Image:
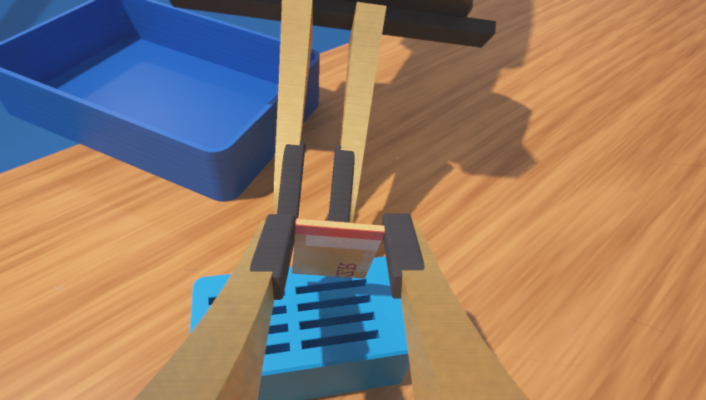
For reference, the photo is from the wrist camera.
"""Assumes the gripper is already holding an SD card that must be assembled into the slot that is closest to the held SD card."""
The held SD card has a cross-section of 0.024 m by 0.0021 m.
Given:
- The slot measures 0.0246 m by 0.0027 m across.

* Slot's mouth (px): [332, 286]
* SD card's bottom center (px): [328, 273]
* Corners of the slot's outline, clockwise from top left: [295, 286], [366, 278], [368, 285], [296, 294]
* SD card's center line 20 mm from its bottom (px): [335, 245]
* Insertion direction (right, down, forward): [-0.07, 0.67, 0.74]
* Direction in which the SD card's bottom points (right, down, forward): [-0.15, 0.54, 0.83]

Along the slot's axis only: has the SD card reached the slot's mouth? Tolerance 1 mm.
No
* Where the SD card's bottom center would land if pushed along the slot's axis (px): [327, 286]
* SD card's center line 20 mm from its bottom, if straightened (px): [330, 236]

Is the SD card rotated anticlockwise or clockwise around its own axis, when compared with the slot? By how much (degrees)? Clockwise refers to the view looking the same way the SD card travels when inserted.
10° clockwise

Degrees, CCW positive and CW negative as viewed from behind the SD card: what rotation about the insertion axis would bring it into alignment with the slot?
10°

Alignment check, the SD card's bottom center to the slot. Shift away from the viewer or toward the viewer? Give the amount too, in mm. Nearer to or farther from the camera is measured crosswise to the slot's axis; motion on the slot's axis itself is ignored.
0.2 mm away

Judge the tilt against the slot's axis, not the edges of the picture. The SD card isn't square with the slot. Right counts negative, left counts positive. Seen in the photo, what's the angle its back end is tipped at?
-5°

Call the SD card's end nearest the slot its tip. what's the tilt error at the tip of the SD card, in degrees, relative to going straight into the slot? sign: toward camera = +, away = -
-9°

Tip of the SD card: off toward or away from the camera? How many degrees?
Away, 9°

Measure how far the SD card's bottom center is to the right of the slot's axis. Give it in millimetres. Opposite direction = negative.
-1.4

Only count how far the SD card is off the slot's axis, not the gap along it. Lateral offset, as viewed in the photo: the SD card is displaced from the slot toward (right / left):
Left

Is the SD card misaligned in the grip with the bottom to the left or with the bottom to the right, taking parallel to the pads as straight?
Left
